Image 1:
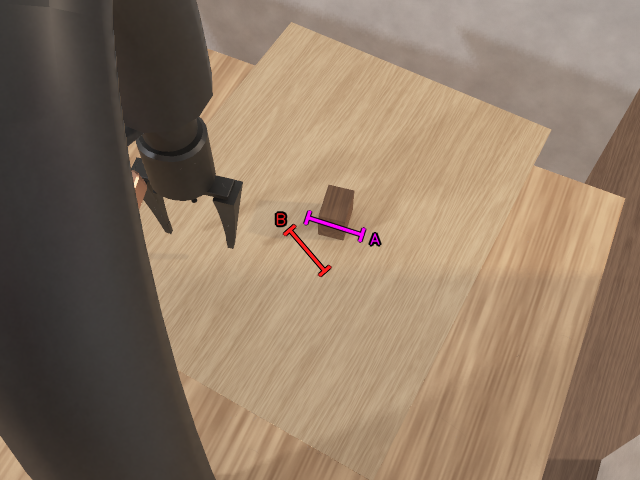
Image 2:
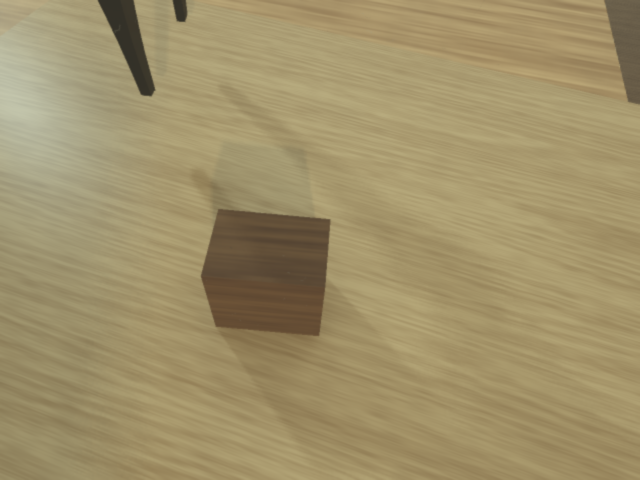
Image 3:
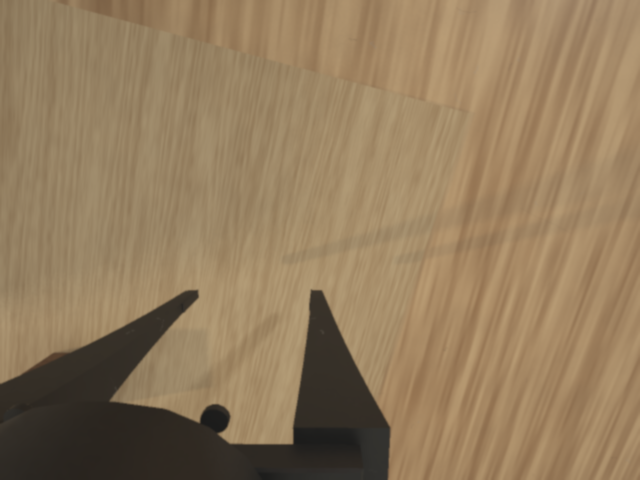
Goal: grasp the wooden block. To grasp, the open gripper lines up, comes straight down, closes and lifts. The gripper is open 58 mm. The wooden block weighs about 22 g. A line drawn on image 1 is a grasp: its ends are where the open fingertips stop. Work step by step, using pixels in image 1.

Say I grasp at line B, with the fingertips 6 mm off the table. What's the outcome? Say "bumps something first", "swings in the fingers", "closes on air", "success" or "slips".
Open fingertips: (289, 230) and (324, 270)
Way in: clear.
Between the pads: nothing. They close 20 mm to the side of it.
Answer: closes on air
